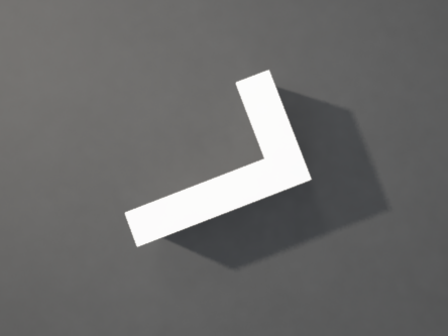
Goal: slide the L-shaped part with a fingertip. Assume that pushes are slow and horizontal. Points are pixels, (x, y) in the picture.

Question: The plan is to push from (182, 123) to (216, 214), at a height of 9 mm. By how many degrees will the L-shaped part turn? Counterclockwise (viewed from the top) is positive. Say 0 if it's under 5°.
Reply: 26
